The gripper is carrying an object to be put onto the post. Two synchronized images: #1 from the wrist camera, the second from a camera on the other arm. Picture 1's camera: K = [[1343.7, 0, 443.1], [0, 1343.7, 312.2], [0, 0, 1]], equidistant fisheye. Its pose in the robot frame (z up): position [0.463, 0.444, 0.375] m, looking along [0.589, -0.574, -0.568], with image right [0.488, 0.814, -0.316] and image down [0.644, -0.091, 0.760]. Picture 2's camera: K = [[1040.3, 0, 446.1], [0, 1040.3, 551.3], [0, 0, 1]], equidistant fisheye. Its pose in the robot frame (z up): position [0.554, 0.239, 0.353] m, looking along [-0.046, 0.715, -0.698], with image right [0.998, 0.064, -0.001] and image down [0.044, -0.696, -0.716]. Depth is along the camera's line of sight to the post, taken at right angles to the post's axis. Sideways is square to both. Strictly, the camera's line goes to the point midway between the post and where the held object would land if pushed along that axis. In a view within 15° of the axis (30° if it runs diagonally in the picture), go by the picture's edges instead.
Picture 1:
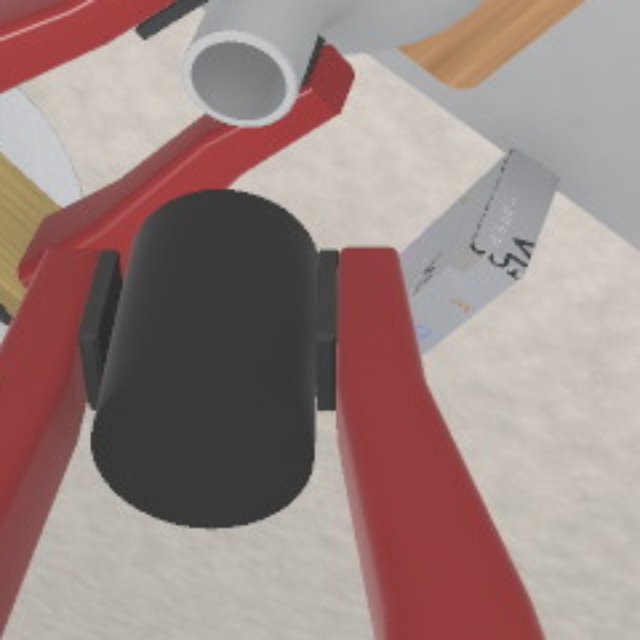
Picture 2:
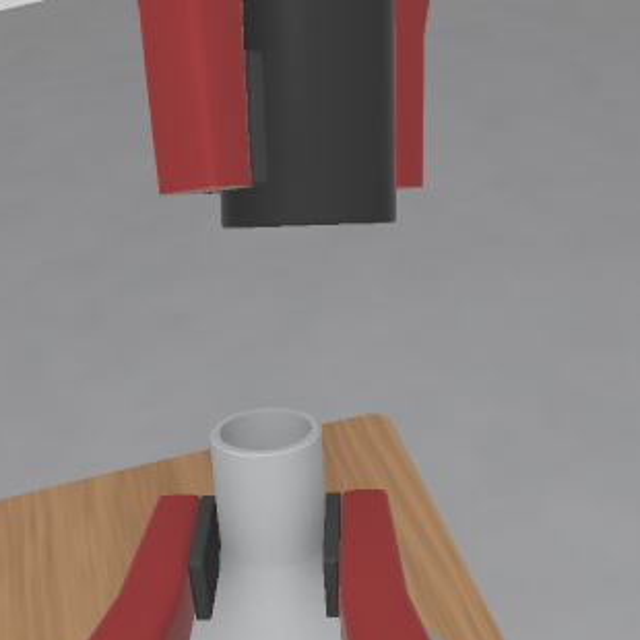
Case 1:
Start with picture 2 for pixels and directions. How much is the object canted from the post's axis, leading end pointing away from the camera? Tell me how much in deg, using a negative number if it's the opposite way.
-13
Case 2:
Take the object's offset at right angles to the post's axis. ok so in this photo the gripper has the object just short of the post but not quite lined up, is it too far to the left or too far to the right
too far to the right
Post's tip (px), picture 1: (238, 81)
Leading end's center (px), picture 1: (224, 267)
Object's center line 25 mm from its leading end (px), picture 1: (204, 433)
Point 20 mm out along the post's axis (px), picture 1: (193, 194)
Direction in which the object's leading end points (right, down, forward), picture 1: [-0.05, -0.62, 0.78]
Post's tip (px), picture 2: (265, 429)
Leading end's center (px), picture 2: (308, 224)
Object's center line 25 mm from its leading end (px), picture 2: (306, 13)
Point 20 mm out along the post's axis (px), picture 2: (255, 275)
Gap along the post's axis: 26 mm
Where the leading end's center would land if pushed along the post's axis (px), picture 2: (316, 426)
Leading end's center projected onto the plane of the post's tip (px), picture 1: (278, 116)
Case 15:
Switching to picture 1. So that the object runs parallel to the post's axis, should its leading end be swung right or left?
Right
